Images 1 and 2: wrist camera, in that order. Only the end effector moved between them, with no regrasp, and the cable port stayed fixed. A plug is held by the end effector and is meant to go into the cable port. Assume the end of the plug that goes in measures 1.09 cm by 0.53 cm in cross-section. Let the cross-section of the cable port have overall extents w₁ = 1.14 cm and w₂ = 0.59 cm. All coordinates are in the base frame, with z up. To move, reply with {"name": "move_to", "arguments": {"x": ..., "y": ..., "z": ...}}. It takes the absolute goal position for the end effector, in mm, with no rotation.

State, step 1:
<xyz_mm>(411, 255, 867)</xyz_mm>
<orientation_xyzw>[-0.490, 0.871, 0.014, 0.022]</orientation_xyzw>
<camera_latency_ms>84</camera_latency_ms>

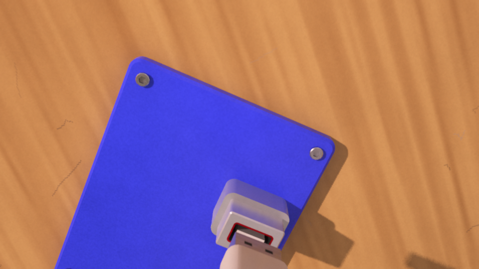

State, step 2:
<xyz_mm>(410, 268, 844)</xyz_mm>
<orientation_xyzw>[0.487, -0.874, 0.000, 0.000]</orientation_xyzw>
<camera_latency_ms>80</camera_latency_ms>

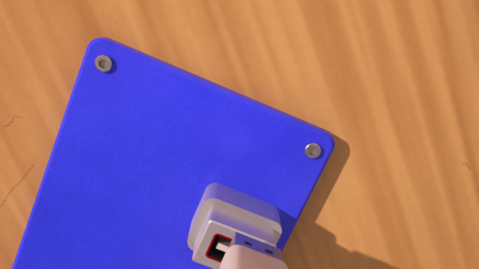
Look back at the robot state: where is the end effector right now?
(410, 268, 844)

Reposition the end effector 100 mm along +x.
{"name": "move_to", "arguments": {"x": 510, "y": 268, "z": 844}}
